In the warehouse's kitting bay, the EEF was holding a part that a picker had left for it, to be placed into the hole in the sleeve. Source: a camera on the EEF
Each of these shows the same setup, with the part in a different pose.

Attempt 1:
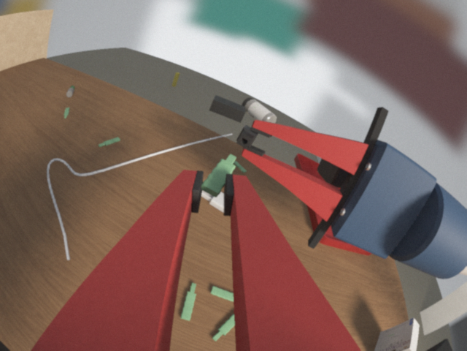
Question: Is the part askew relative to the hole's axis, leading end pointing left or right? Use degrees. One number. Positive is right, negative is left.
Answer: 4
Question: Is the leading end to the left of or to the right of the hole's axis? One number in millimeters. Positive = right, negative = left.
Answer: -2.1
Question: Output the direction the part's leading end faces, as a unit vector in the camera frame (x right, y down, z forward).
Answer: [0.25, -0.46, 0.85]
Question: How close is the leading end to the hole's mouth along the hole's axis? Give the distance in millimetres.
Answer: Unclear when looking along the axis: about 19 to 31 mm. A look from the side would settle it.

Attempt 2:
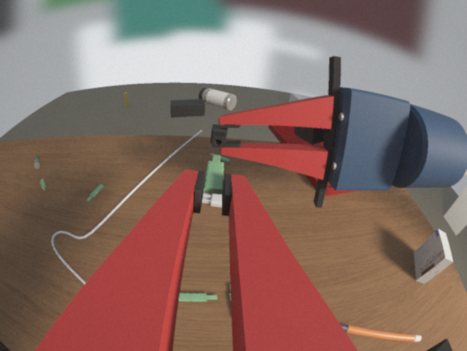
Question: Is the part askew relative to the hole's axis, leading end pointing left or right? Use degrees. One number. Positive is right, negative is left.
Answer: 0
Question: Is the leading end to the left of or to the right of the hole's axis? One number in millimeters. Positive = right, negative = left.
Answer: 0.0
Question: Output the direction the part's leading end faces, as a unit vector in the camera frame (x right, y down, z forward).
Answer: [-0.05, -0.47, 0.88]
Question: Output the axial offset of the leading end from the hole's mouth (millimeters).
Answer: 23.6 mm

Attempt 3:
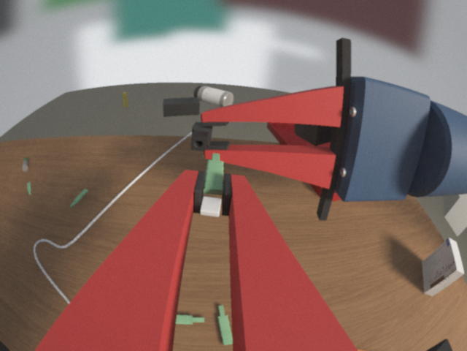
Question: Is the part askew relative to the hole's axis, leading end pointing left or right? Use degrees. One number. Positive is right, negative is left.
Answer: -1
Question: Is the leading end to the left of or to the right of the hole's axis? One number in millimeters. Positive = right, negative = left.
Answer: 9.7
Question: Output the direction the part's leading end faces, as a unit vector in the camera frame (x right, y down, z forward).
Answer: [-0.06, -0.50, 0.87]
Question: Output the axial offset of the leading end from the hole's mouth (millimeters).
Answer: 0.7 mm
